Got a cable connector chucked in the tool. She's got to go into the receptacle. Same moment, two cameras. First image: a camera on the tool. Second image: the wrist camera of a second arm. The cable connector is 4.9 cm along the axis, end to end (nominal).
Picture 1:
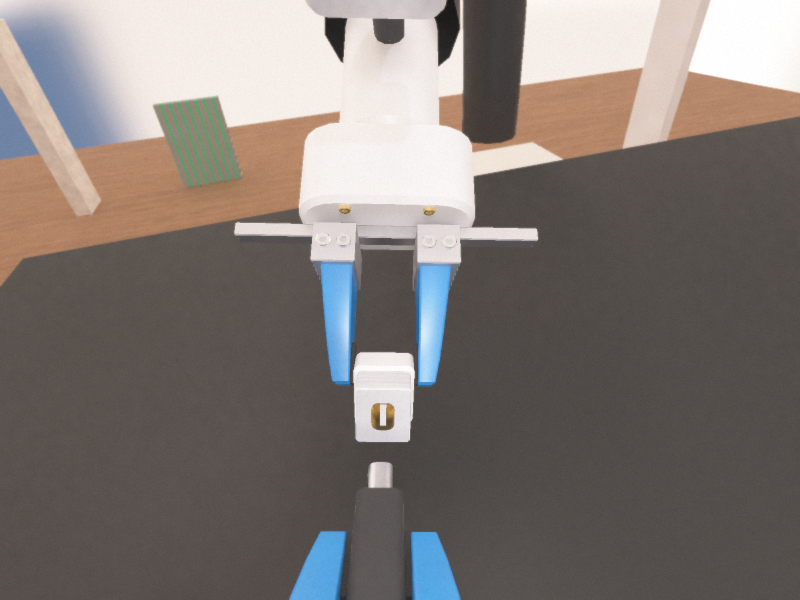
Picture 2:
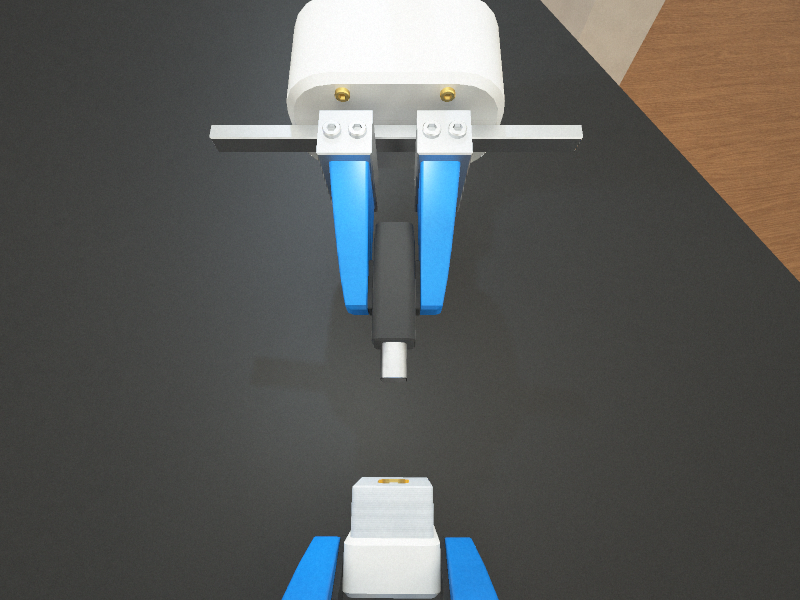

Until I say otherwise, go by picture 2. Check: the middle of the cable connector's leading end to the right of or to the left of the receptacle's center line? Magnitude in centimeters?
0.0 cm
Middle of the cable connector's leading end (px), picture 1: [381, 476]
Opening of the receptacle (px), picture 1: [382, 416]
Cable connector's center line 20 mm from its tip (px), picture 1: [378, 535]
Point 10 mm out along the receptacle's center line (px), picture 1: [382, 435]
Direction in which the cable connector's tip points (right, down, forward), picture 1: [-0.01, -0.40, 0.92]
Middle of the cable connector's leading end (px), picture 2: [393, 380]
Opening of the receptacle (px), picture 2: [393, 481]
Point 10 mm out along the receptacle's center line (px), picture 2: [393, 443]
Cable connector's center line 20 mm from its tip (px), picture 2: [394, 316]
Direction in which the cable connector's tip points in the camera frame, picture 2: [0.00, 0.95, -0.31]
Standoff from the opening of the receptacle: 2.8 cm
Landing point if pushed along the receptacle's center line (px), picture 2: [392, 481]
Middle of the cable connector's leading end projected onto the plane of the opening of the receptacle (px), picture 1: [383, 417]
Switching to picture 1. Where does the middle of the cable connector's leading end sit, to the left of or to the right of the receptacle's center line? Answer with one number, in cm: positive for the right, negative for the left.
0.0
